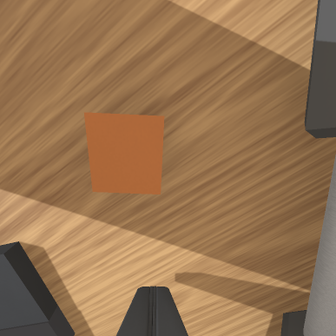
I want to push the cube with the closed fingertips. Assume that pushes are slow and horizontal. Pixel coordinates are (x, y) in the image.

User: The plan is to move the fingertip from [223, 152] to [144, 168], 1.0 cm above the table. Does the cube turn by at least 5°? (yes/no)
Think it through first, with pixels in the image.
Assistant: In the image, it goes mostly left.
The center of mass is at [129, 152].
The push's line passes below the center of mass.
Pushing left, below the center of mass, turns it clockwise.
Answer: yes
